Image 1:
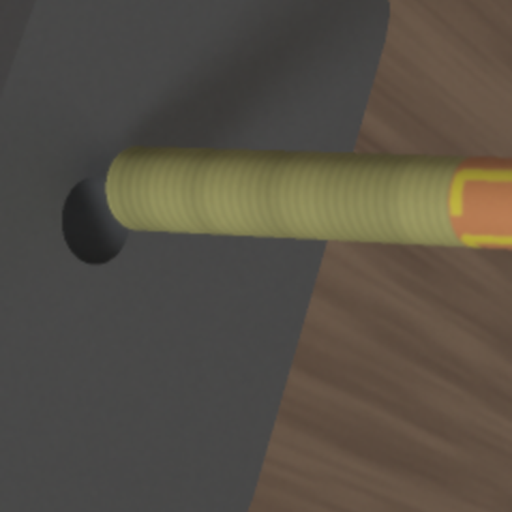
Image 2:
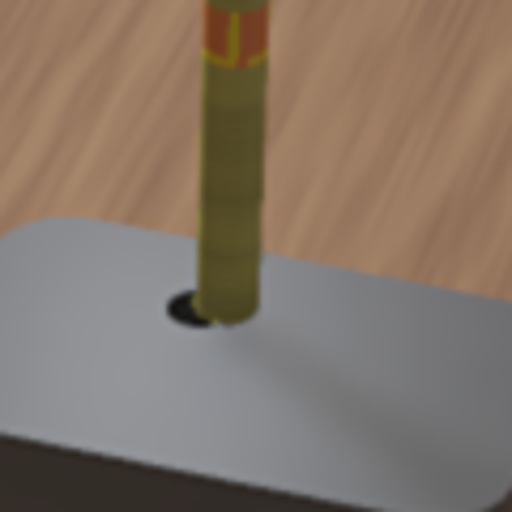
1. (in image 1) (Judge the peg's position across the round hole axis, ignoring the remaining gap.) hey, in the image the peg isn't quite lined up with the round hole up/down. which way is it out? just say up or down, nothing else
up
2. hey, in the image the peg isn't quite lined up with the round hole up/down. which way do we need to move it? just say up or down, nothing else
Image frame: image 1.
down
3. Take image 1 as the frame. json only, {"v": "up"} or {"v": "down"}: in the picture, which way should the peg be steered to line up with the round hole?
{"v": "down"}
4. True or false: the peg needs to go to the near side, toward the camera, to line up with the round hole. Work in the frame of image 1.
True
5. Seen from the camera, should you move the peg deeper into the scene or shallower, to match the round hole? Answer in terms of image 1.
Shallower
